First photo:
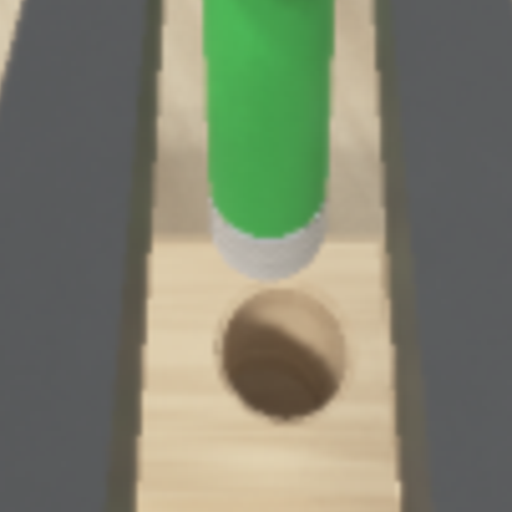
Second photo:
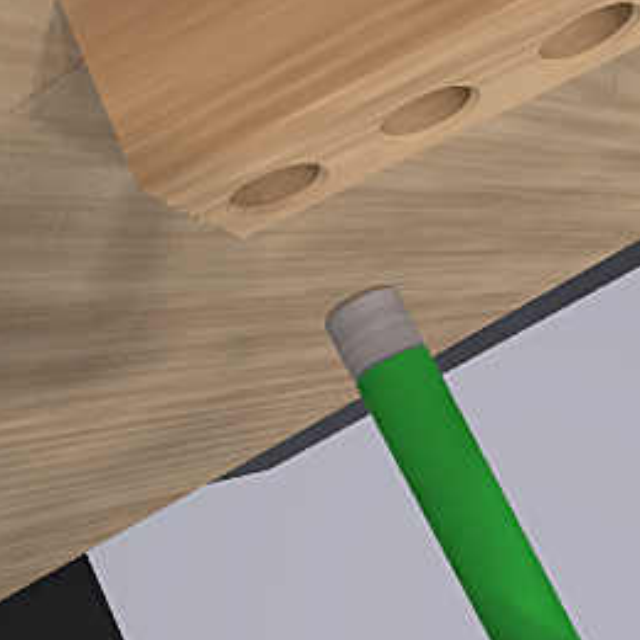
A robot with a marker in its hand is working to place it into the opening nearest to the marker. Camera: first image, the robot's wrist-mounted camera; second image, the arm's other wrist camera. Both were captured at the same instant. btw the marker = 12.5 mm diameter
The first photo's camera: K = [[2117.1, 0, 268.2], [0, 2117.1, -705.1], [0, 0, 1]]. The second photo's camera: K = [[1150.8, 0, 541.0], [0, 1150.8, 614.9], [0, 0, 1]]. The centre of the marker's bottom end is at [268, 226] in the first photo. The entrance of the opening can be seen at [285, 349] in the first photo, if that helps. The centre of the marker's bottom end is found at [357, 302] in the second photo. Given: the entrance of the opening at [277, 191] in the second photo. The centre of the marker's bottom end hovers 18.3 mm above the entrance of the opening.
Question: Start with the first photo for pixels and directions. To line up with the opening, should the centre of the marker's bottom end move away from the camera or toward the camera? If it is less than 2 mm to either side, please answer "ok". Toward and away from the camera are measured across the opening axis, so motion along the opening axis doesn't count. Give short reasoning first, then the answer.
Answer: The first photo: leading end at [268, 226], opening at [285, 349]
The second photo: leading end at [357, 302], opening at [277, 191]
Let g be the gap along the axis, d the offset away from the first photo's camera, and s the offset to the right in the first photo
s ≈ -4.8 mm
In the first photo it looks 10.9 mm out along the axis: 0.38 g + 0.92 d + 0.02 s = 10.9
In the second photo it looks 18.7 mm out along the axis: 0.94 g + 0.33 d - 0.01 s = 18.7
Solving: g = 18.3 mm, d = 4.4 mm
=> Toward
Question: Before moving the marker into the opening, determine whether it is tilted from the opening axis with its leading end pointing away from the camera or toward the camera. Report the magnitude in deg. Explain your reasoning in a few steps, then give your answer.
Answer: If it were straight, the marker would be seen about 25° from end-on
It's seen about 24° from end-on
Its rear end leans 25 - 24 = 1° toward the camera, so its leading end points away from the camera
=> 1° away
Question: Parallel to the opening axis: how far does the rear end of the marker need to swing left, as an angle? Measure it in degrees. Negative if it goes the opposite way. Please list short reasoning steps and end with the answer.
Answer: Leading end at [268, 226]
30 mm back along its center line: [268, 90]
If it were straight, that would be at [298, 89]
The difference has a component of 28.5 px left
At about 10.19 px/mm, that's 28.5 / 10.19 = 2.8 mm
Its rear end leans asin(2.8 / 30) = 5° that way, so its leading end points right
=> -5
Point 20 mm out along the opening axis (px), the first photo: [305, 271]
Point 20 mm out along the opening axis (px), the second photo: [330, 318]
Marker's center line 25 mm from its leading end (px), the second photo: [434, 448]
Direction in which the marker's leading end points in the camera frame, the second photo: [-0.46, -0.88, -0.05]
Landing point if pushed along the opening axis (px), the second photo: [311, 189]
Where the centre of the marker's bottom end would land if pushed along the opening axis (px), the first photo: [253, 298]
